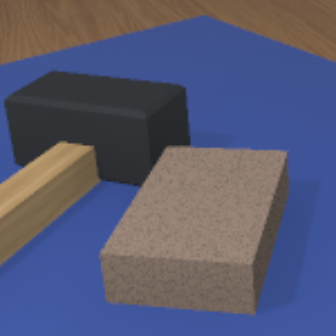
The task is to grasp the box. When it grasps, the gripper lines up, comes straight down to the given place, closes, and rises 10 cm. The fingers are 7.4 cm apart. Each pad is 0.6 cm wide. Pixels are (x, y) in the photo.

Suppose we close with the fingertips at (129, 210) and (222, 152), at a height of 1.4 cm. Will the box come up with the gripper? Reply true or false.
false
